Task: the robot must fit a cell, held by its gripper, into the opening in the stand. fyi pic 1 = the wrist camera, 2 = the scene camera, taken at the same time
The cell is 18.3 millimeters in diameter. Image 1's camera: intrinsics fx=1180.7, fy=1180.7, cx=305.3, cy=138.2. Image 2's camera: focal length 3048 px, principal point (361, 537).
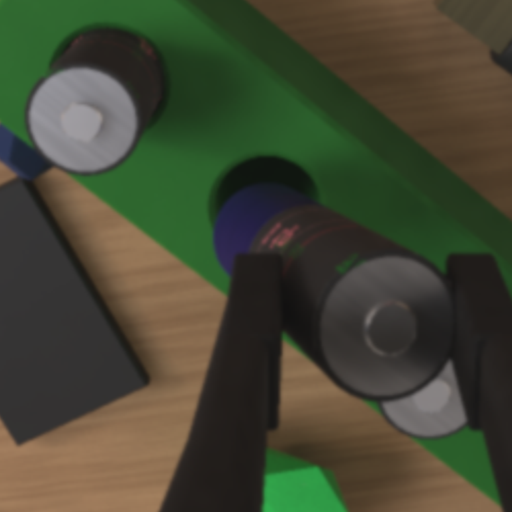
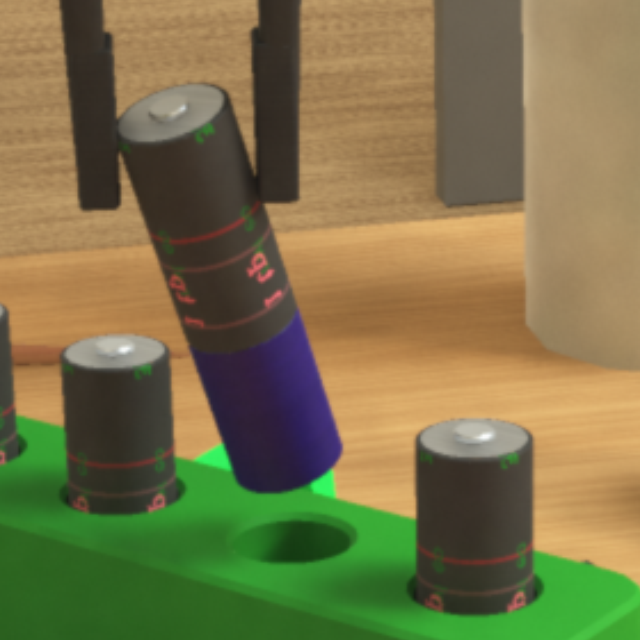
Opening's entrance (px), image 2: (291, 537)
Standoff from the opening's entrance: 13.1 mm
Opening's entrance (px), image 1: (267, 208)
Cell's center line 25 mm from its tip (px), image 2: (245, 333)
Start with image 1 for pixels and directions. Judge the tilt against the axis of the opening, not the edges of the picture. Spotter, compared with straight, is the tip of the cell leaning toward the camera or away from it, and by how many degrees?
Away from the camera, 12°
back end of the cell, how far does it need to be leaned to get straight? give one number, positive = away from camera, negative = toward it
+12°
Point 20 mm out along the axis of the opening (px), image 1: (263, 249)
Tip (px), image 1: (265, 235)
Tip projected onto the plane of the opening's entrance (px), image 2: (291, 536)
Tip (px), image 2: (288, 461)
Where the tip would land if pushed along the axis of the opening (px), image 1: (268, 210)
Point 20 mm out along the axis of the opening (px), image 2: (288, 422)
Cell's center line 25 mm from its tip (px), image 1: (302, 263)
